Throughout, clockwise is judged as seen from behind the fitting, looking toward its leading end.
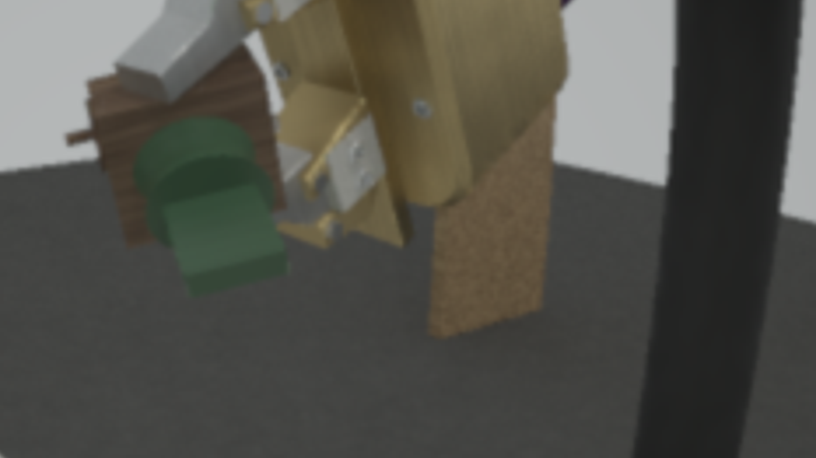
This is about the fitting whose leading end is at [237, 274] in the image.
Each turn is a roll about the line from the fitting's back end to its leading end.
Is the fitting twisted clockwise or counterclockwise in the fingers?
counterclockwise
